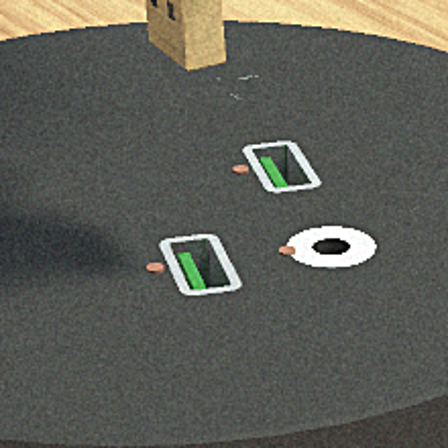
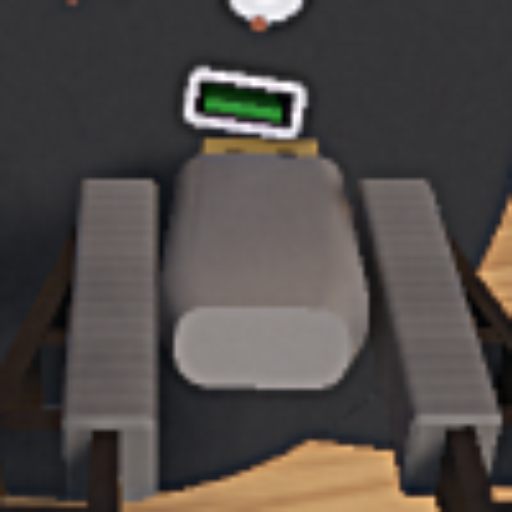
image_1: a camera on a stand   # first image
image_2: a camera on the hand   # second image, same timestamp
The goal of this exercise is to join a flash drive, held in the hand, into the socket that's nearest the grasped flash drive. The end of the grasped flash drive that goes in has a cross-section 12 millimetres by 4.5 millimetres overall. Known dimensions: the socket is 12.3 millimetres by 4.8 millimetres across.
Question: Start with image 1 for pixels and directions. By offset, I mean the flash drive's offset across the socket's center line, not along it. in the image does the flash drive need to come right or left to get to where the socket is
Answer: right

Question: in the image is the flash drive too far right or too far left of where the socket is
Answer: too far left

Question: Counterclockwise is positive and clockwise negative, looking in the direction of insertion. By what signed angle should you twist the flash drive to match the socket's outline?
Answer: -8.8°

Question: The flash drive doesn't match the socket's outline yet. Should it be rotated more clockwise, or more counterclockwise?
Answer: It should be rotated more clockwise.

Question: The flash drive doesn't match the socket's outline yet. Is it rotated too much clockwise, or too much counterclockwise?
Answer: It's rotated too much counterclockwise.

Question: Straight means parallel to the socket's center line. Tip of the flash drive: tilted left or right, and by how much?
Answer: Right by 3.5°

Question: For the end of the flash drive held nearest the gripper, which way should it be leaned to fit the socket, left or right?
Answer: right

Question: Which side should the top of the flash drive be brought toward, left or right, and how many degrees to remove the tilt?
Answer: Right, 3.5°

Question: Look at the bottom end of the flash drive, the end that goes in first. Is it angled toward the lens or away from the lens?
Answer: toward

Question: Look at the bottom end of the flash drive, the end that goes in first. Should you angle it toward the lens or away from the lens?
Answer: away

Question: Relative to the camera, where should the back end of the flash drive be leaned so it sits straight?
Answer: Toward the camera
